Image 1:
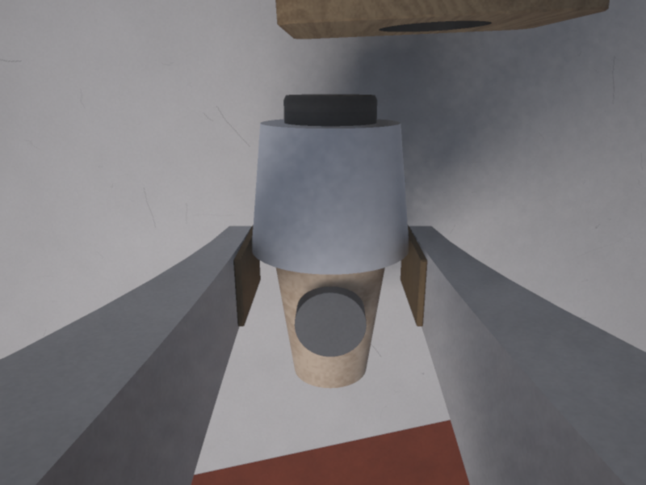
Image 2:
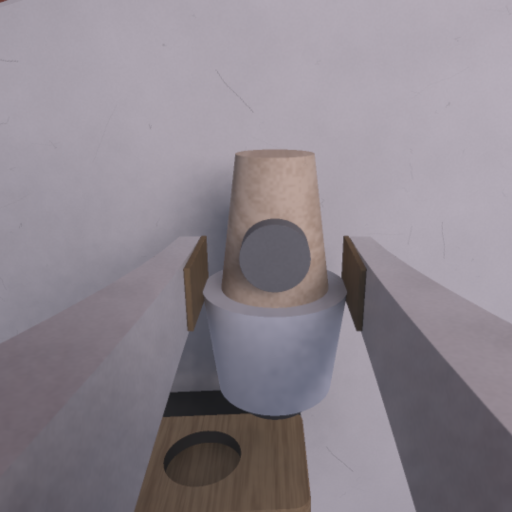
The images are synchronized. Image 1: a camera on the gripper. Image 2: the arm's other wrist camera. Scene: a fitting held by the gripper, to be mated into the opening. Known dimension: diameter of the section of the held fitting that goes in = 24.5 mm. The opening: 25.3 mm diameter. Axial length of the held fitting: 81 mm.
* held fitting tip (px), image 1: (330, 95)
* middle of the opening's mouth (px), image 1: (434, 26)
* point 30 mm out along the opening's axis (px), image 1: (430, 158)
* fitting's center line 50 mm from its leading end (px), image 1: (330, 274)
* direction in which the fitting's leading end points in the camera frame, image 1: [0.00, -0.95, -0.32]
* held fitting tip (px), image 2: (274, 397)
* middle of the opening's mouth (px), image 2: (202, 456)
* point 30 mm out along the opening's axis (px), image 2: (194, 376)
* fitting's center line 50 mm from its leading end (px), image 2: (274, 257)
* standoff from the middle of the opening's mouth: 14.3 mm
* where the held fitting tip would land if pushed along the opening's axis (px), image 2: (276, 432)
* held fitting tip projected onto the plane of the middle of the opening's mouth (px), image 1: (328, 35)
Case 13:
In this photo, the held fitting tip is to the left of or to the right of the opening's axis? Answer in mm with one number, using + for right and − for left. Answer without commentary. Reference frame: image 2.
+25.4
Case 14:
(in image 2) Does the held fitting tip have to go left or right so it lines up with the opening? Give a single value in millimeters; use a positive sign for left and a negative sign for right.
+25.4
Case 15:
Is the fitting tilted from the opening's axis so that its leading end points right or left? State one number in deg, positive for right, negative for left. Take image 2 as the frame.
-2
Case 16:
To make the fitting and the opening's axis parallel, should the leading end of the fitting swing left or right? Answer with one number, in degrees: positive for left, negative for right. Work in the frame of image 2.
-2
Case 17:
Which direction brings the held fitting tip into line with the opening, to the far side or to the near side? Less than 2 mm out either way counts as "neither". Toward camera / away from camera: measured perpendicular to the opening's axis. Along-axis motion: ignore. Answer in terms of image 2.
near side
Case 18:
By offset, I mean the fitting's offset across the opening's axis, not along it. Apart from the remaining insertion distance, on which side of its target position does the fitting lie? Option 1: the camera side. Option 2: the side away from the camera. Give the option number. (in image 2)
2
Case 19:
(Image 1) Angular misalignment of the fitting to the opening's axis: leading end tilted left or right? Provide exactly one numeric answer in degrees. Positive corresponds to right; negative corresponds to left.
+2
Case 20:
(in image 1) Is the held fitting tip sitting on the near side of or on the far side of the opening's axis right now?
far side
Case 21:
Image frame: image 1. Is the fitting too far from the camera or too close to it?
Too far from the camera, by 8.1 mm.
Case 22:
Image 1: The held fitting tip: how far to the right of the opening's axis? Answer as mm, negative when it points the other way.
-25.1
